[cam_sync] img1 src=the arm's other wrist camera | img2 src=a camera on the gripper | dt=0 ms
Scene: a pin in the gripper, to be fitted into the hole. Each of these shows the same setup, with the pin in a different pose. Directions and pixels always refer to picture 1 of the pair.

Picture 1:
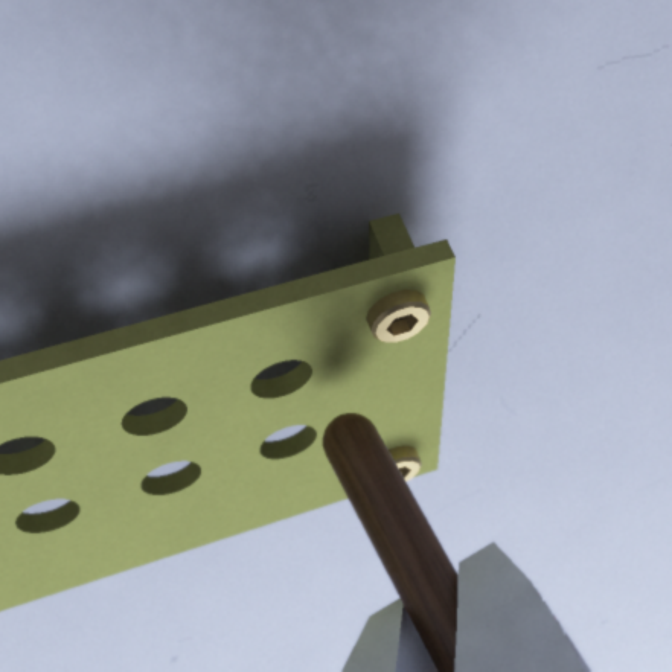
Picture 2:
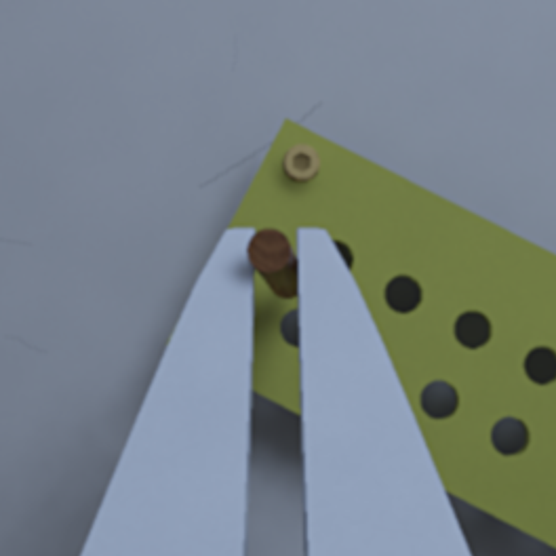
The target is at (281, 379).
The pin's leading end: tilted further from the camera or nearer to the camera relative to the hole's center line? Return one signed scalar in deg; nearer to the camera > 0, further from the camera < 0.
0

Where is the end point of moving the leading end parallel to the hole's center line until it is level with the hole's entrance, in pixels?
(329, 393)

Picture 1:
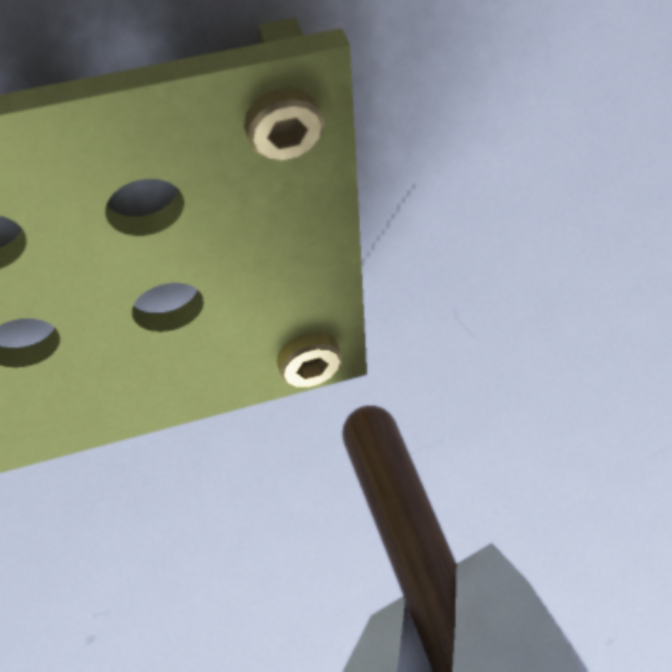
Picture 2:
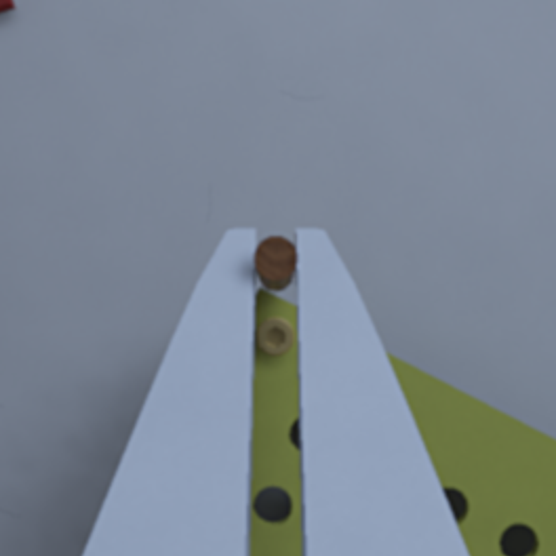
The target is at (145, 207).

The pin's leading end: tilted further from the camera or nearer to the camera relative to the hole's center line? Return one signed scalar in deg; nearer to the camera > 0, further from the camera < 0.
3

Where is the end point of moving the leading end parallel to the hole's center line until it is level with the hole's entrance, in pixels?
(355, 395)
